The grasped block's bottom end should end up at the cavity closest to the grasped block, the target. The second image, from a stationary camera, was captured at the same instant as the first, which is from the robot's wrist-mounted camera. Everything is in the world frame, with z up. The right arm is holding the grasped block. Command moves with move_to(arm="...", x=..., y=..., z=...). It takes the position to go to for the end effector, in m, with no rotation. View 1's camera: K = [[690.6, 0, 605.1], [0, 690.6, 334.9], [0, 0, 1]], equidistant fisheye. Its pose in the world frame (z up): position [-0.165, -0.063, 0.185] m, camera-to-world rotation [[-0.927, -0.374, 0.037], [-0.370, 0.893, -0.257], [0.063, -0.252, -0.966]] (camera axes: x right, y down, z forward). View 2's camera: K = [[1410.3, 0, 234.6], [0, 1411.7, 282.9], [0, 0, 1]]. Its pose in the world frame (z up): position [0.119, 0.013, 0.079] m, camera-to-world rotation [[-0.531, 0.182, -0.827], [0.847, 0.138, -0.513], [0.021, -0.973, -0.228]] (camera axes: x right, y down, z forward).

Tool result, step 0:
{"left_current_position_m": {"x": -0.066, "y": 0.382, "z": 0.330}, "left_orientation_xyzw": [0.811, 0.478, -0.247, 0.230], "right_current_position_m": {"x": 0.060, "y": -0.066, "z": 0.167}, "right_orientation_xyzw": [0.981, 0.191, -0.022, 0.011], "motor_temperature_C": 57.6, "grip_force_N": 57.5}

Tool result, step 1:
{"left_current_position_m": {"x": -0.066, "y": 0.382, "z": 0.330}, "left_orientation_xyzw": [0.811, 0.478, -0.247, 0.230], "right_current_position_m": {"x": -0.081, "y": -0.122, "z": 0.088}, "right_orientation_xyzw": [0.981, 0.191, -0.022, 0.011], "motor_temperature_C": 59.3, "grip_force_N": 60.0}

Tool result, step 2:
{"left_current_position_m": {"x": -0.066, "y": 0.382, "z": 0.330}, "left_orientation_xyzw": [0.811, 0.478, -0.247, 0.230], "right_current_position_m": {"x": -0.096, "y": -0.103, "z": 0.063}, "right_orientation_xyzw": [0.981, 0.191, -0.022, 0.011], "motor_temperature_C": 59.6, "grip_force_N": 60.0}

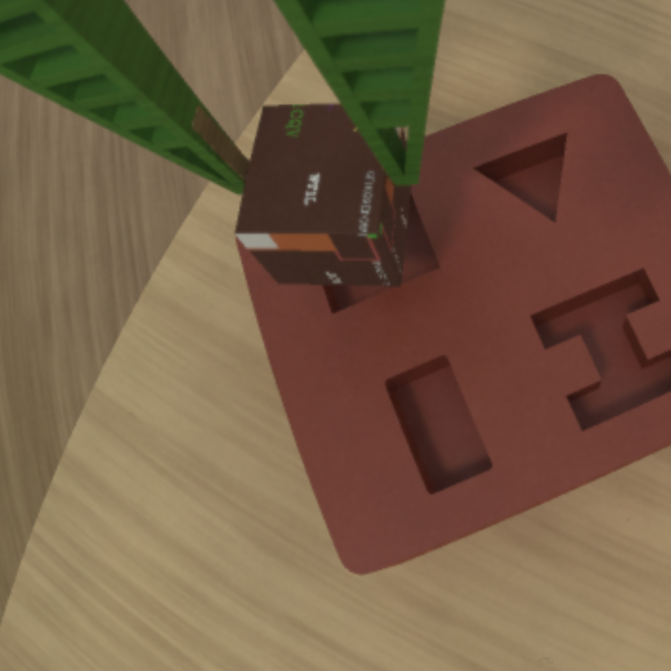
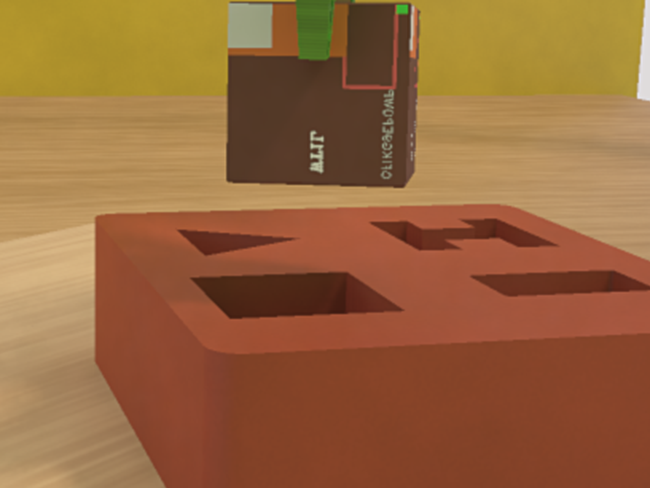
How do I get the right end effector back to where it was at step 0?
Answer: move_to(arm="right", x=0.060, y=-0.066, z=0.167)

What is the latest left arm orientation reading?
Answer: [0.811, 0.478, -0.247, 0.230]

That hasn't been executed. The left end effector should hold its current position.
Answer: move_to(arm="left", x=-0.066, y=0.382, z=0.330)

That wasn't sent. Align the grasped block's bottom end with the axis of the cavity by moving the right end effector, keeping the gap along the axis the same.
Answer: move_to(arm="right", x=-0.093, y=-0.107, z=0.063)
